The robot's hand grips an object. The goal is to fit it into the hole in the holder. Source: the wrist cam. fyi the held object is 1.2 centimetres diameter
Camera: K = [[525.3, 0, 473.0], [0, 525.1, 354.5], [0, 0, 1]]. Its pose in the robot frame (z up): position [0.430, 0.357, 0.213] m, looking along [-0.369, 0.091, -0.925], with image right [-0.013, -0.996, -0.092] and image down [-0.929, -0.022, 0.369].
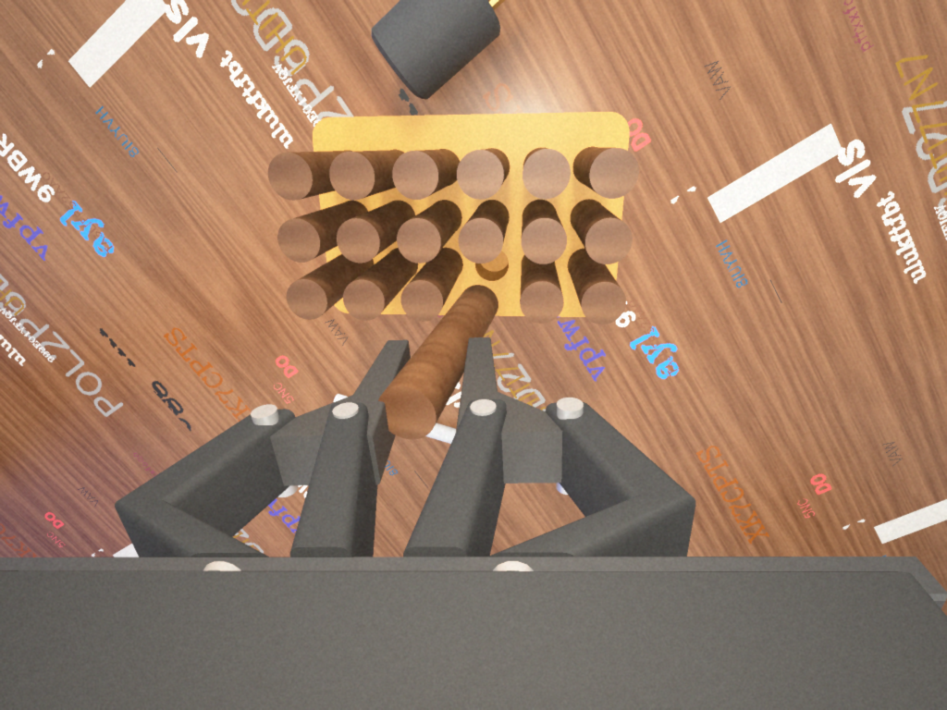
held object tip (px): [479, 303]
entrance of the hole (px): [491, 264]
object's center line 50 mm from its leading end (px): [429, 377]
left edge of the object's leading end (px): [459, 302]
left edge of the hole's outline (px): [475, 264]
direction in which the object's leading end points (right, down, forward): [0.23, -0.41, 0.88]

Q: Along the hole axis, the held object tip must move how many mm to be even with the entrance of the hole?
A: Hard to tell from nearly end-on: roughly 21 to 41 mm. A look from the side would help.
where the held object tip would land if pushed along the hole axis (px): [487, 276]
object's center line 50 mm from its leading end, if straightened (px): [459, 368]

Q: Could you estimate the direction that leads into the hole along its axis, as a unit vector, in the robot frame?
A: [0.00, 0.00, -1.00]

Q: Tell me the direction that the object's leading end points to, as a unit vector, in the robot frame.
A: [0.05, -0.13, -0.99]

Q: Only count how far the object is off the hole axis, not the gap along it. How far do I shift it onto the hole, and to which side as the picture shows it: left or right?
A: 1.6 mm to the right

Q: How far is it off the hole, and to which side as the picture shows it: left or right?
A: 1.6 mm to the left

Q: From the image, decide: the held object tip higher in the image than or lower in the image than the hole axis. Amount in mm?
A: lower, 4.3 mm

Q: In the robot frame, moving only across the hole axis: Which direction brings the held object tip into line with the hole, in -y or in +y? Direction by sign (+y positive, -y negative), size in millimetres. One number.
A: -1.7

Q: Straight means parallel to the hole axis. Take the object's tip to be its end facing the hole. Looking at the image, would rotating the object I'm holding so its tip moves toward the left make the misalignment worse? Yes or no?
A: No

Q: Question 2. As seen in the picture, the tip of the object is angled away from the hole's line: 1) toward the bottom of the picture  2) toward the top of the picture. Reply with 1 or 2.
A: 2

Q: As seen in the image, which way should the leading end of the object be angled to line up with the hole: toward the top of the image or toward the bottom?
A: bottom
